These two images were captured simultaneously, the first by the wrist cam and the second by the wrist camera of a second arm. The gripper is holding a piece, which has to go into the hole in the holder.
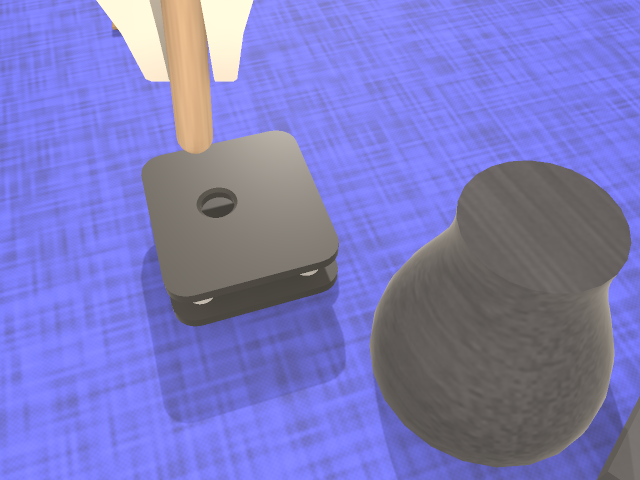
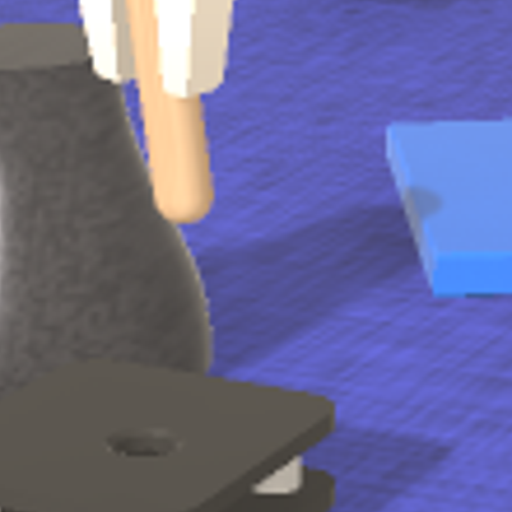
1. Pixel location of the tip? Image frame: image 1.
[196, 149]
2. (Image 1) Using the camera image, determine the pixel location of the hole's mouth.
[217, 202]
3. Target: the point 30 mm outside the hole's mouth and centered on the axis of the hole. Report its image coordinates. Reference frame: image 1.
[189, 66]
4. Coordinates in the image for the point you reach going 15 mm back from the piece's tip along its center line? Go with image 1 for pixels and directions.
[188, 62]
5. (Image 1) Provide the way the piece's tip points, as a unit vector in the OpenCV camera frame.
[-0.08, 0.66, 0.74]
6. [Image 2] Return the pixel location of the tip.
[187, 222]
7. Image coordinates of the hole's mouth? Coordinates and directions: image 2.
[144, 441]
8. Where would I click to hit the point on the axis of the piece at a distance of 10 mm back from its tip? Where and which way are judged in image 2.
[172, 113]
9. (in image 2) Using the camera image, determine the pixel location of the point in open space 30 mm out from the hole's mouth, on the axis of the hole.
[132, 121]
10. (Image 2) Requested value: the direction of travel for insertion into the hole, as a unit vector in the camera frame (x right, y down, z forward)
[0.03, 0.89, 0.45]
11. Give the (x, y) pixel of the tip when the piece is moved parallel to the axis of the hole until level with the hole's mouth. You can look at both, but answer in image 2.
[193, 424]
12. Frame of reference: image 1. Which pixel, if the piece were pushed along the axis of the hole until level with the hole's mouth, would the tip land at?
[213, 229]
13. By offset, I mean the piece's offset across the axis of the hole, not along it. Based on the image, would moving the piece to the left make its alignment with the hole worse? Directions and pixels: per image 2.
No
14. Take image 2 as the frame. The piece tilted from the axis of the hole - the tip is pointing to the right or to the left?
Right
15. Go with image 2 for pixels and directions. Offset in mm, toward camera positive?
-4.1 mm
